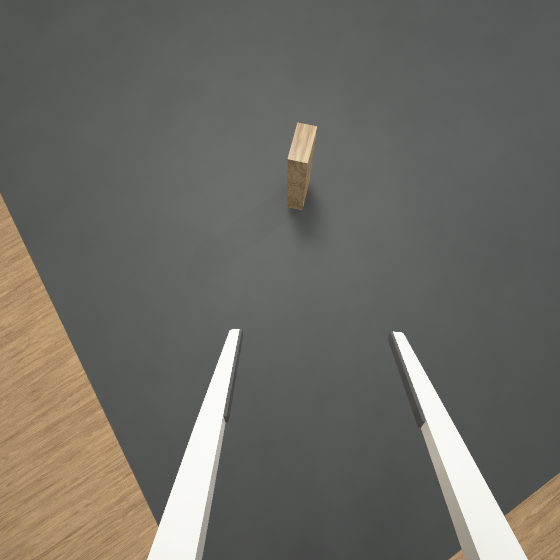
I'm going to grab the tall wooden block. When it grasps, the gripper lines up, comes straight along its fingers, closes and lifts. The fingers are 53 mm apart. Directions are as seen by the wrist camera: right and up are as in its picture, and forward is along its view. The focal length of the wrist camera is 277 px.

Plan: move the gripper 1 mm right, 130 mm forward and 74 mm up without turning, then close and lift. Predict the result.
The fingers miss it, and close on air.

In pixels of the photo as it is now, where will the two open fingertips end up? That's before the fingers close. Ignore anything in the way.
[265, 214] and [328, 214]

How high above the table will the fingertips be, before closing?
14 mm

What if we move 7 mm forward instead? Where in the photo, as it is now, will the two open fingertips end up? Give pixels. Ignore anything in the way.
[245, 328] and [381, 330]

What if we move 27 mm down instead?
[242, 406] and [388, 410]

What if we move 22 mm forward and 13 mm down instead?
[249, 352] and [368, 354]

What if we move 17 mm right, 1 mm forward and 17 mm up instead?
[288, 285] and [433, 287]
